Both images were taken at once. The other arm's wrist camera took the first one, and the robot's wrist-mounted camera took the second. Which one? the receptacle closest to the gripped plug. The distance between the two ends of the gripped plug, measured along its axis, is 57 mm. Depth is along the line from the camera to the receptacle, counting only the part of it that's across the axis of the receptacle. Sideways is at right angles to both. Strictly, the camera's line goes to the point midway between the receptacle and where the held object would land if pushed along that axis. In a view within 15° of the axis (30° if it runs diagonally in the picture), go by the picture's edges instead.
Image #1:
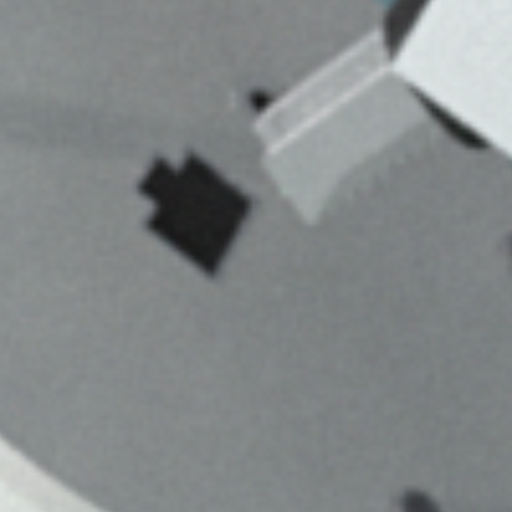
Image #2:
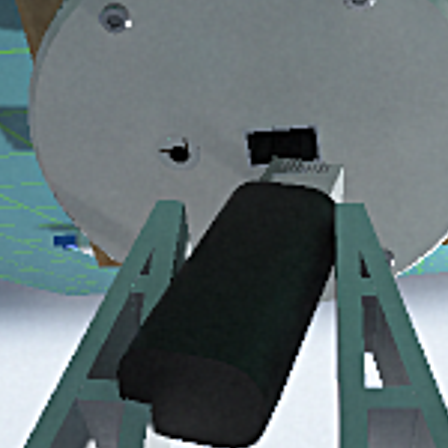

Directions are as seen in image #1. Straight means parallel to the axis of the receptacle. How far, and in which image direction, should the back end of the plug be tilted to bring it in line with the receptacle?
11° to the left

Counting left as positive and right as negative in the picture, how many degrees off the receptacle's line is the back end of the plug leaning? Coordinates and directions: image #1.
-11°

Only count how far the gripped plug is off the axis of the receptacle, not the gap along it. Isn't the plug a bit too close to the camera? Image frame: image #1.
Yes

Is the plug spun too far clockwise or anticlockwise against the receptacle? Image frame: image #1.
clockwise

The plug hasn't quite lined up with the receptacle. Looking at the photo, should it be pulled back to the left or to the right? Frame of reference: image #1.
It should be pulled back to the left.

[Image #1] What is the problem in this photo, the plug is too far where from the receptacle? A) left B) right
B

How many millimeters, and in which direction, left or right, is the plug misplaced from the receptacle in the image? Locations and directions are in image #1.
3.7 mm, right

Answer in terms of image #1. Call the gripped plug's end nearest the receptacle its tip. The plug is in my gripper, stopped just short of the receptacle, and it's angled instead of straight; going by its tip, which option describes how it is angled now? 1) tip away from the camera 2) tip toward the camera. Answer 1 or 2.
2

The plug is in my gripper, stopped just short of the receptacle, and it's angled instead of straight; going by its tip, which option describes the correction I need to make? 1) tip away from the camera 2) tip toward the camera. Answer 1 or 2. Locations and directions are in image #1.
1

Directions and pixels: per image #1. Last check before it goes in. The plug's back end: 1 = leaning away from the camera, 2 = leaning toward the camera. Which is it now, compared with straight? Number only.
1
